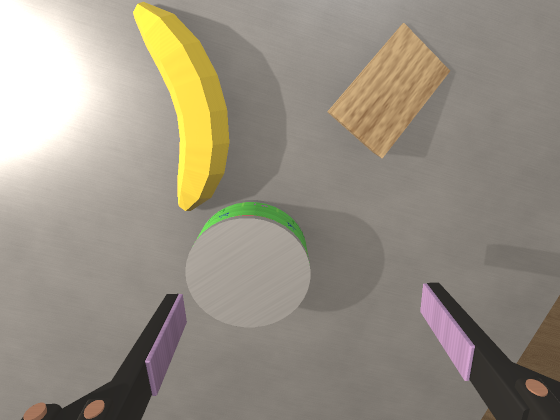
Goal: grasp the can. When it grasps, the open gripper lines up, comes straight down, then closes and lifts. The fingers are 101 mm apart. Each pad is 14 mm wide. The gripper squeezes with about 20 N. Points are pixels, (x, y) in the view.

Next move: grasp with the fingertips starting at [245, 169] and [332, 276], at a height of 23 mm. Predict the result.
A finger catches its edge, and pushes it aside.
